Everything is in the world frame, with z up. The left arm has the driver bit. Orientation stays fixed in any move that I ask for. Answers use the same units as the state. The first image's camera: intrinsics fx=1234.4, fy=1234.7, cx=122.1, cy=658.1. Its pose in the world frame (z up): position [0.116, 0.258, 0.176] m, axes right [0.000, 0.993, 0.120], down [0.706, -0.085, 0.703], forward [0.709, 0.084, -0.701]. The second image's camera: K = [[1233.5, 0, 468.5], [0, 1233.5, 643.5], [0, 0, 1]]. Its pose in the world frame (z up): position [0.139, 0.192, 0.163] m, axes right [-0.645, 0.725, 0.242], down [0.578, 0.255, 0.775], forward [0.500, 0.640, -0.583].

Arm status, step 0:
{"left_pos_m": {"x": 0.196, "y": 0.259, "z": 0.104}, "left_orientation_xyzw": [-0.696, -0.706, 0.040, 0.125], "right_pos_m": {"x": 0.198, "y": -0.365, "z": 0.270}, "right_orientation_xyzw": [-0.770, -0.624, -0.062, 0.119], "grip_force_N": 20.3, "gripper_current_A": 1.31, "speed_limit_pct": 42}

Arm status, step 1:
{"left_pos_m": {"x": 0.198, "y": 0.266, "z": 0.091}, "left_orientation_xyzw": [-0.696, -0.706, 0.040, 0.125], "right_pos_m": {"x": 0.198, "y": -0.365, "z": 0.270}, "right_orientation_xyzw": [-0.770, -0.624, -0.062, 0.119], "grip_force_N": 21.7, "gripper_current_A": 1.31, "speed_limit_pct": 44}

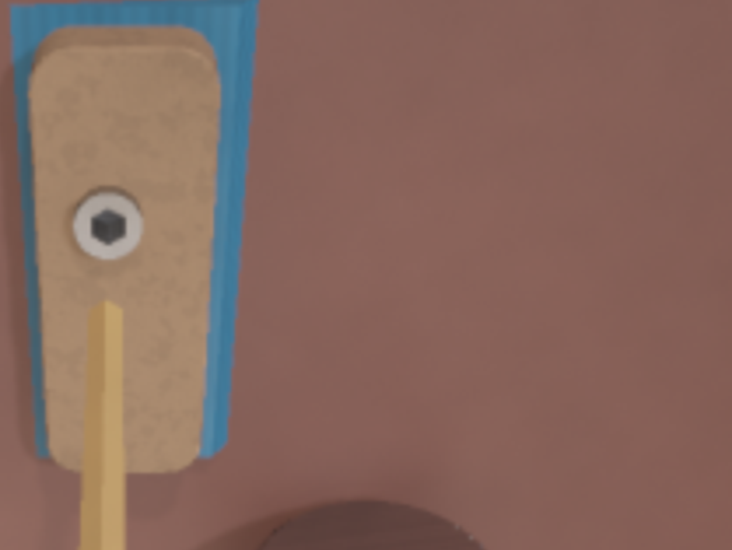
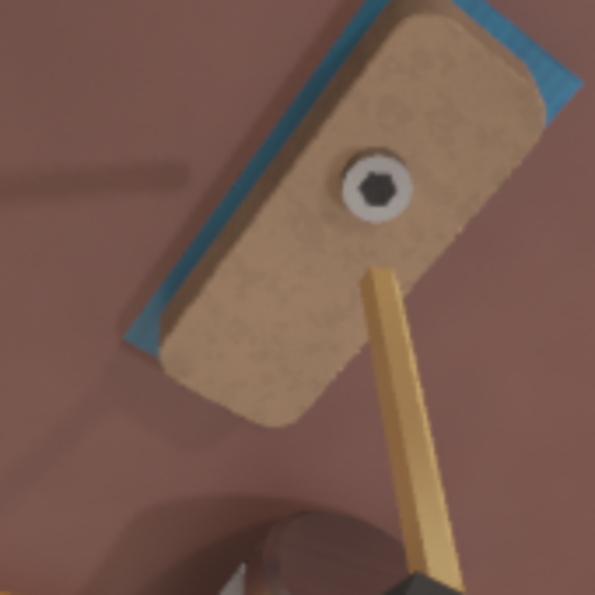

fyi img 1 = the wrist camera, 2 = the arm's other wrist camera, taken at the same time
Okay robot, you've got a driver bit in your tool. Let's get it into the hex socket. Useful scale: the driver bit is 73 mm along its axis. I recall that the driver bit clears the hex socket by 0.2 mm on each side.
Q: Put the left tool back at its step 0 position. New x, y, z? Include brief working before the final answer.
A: Now at {"x": 0.198, "y": 0.266, "z": 0.091}
Move by {"x": -0.002, "y": -0.007, "z": 0.013}
x: 0.198 - 0.002 = 0.196
y: 0.266 - 0.007 = 0.259
z: 0.091 + 0.013 = 0.104
Answer: {"x": 0.196, "y": 0.259, "z": 0.104}

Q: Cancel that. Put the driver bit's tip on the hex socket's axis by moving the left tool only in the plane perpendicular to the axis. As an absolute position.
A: {"x": 0.195, "y": 0.266, "z": 0.091}

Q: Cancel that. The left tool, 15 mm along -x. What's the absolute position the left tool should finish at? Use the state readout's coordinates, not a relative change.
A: {"x": 0.183, "y": 0.266, "z": 0.091}
